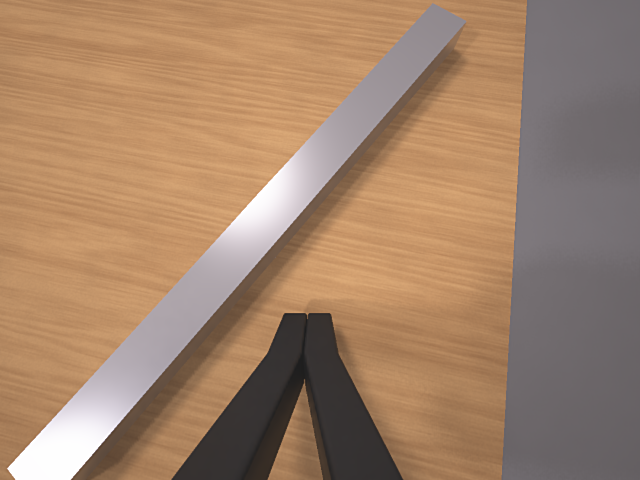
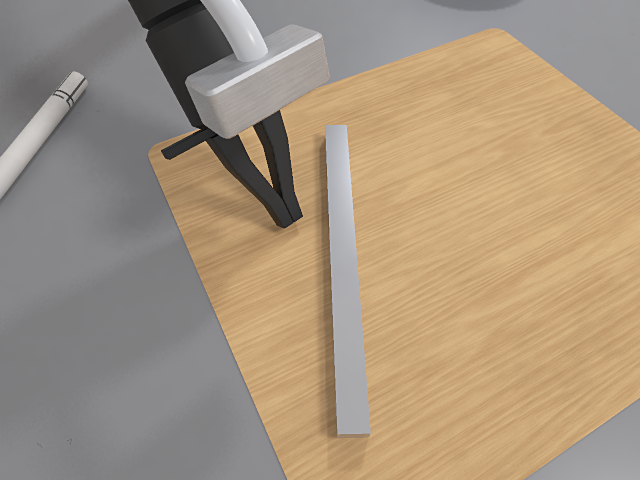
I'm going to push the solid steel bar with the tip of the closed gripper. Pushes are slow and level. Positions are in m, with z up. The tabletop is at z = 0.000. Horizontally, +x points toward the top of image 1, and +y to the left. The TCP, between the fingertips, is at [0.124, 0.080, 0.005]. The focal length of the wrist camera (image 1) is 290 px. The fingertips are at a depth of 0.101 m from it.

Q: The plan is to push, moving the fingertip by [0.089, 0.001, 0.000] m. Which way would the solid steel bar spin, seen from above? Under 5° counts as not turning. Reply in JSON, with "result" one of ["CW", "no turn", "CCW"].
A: {"result": "CCW"}

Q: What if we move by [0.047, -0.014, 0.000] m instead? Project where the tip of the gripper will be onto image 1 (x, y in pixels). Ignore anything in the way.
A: [345, 203]

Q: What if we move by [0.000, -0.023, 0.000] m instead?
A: [375, 328]

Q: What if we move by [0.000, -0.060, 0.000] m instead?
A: [482, 328]
